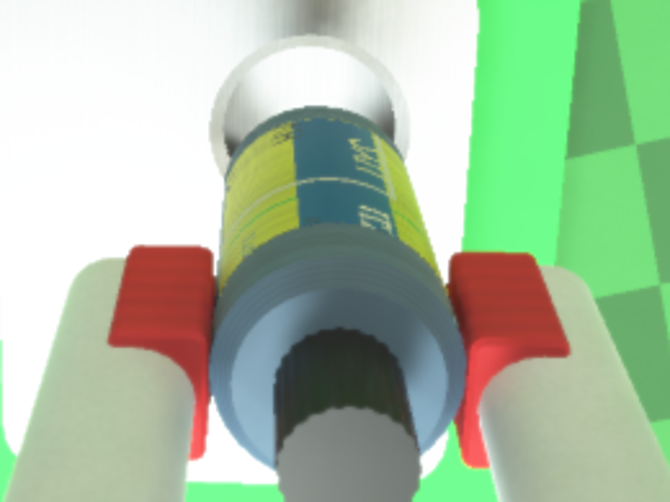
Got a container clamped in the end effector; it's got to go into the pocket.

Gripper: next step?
It's lined up and straight, so push it straight in.

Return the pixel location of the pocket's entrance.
(309, 132)

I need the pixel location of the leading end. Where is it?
(316, 187)

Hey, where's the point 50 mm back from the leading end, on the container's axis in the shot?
(343, 423)

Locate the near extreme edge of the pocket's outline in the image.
(302, 49)

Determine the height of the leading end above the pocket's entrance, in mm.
19.9 mm

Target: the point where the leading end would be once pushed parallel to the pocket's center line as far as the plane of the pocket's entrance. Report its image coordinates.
(311, 132)
